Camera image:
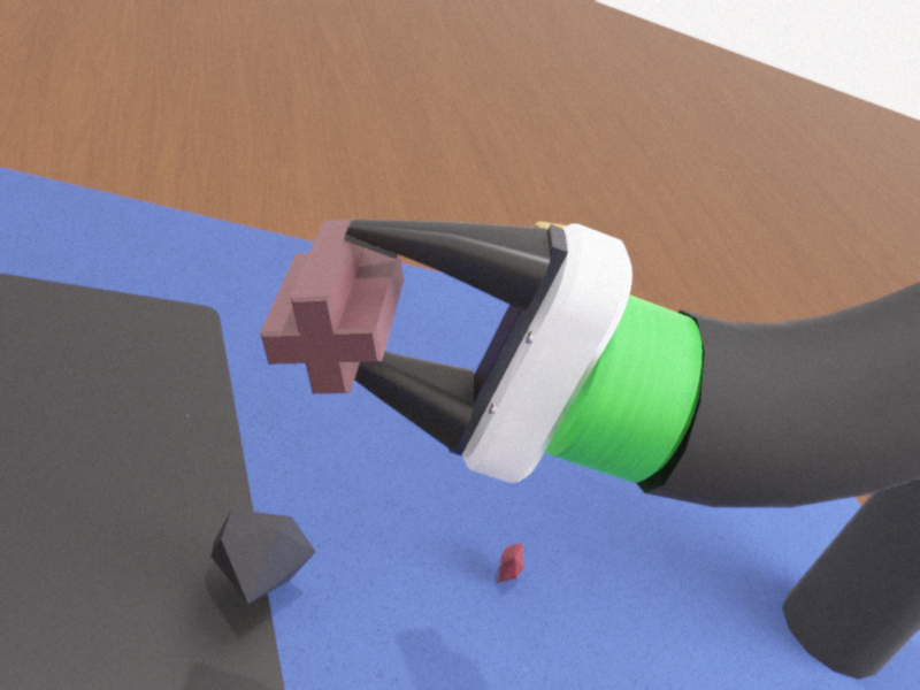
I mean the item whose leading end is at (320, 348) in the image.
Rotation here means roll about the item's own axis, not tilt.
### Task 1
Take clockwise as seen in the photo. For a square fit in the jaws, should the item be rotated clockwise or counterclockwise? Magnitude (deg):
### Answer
Clockwise, 28.0°
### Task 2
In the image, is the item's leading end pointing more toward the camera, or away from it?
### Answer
Toward
